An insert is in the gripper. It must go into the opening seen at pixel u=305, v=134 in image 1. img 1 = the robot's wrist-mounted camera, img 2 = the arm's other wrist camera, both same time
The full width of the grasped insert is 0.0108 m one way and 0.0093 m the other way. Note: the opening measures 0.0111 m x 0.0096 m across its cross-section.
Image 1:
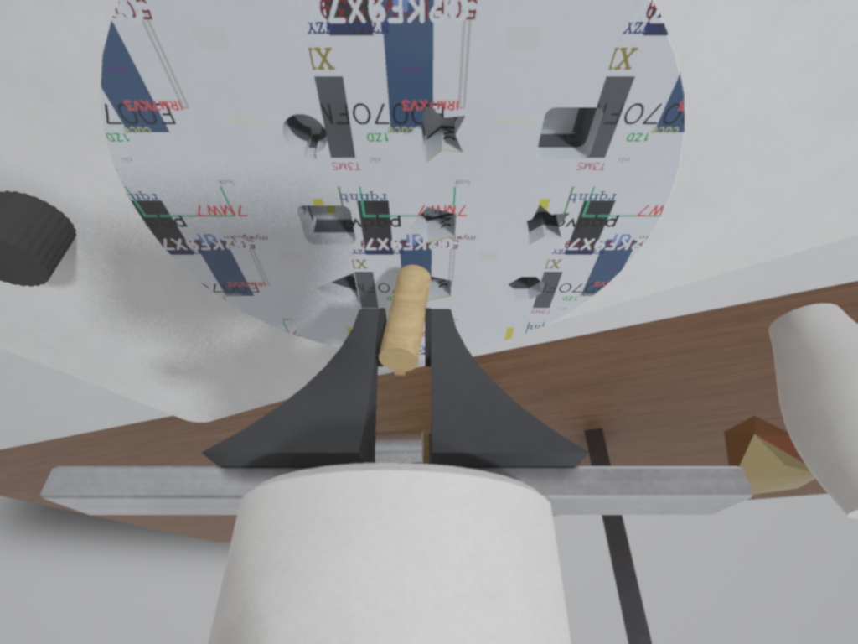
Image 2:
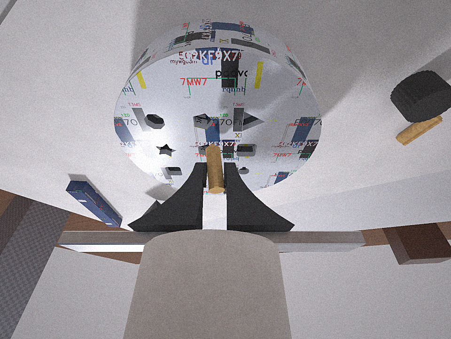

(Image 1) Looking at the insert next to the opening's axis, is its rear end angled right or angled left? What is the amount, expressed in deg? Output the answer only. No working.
Left, 7°

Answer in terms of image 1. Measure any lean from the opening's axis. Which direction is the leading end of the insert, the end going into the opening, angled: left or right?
right

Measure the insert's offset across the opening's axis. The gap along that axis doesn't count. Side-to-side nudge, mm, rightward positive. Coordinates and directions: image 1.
-30 mm

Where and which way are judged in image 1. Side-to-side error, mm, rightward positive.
30 mm

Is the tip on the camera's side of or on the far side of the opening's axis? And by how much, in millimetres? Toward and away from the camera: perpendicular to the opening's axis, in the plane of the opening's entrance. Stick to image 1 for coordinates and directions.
Far side, 32 mm

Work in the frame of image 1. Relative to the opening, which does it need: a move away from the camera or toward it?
toward

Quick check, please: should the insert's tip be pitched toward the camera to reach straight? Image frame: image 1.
Yes

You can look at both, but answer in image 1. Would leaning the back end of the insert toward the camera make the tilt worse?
Yes
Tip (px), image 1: (414, 277)
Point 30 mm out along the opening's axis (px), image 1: (278, 230)
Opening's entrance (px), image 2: (243, 171)
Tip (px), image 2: (212, 149)
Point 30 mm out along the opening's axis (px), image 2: (245, 204)
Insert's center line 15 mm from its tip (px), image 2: (214, 169)
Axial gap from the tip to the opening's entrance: 9 mm
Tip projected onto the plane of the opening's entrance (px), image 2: (213, 139)
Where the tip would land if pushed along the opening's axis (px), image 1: (414, 255)

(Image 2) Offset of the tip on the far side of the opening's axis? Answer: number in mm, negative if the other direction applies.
-38

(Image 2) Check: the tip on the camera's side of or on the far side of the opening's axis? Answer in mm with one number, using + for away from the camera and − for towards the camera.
-38
